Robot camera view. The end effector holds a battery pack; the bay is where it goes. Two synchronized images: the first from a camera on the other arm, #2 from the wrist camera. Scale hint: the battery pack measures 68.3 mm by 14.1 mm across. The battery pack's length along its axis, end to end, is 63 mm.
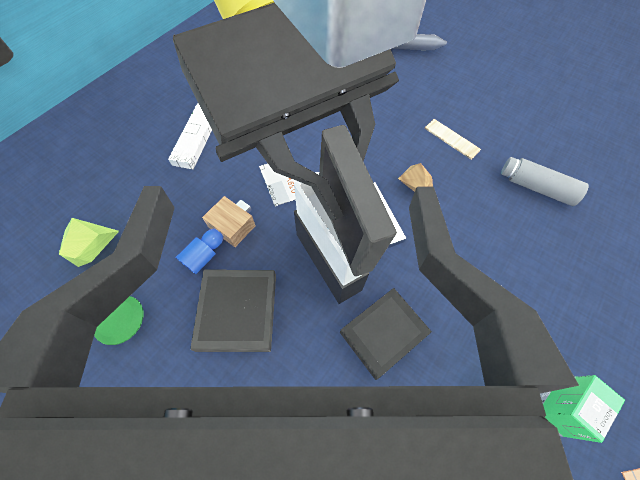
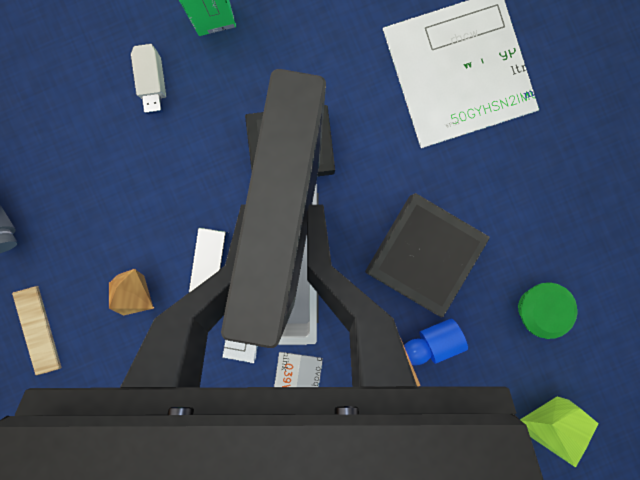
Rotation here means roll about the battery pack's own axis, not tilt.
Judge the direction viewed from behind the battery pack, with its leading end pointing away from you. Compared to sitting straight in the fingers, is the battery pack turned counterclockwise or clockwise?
Clockwise
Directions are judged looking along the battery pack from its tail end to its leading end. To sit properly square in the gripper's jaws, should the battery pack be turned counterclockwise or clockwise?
Counterclockwise
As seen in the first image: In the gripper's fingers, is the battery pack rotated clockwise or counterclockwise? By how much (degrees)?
Clockwise, 10°
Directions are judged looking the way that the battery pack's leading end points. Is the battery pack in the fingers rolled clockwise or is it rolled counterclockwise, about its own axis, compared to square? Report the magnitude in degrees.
Clockwise, 10°
